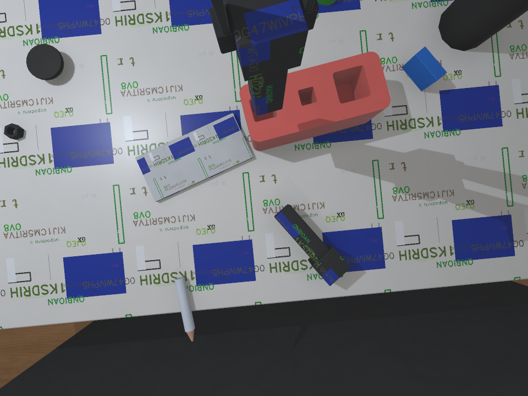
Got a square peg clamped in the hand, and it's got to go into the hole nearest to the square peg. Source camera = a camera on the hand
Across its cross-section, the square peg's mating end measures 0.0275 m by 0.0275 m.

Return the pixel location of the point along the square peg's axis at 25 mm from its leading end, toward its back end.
(265, 87)
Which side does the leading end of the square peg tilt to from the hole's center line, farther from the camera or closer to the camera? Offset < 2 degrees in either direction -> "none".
Closer
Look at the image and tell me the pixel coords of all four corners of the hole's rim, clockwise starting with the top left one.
(249, 99), (271, 93), (277, 116), (255, 121)
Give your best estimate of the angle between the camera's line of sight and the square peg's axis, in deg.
23.5
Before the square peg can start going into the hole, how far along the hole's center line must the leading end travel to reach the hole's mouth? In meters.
Unclear from this far: roughly 0.0470 to 0.0810 m. A closer look would help.
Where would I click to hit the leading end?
(266, 99)
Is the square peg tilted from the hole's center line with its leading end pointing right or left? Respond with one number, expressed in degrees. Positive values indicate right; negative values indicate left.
1.0
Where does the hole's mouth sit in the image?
(263, 107)
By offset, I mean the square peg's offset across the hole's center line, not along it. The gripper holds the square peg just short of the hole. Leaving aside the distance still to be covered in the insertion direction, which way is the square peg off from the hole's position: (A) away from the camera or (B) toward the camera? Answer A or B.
B
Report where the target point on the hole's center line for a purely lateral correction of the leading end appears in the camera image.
(263, 84)
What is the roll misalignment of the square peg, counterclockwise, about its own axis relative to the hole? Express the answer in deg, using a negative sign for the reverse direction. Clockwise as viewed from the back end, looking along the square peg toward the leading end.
0.6
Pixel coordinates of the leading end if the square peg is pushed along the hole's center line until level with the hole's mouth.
(265, 119)
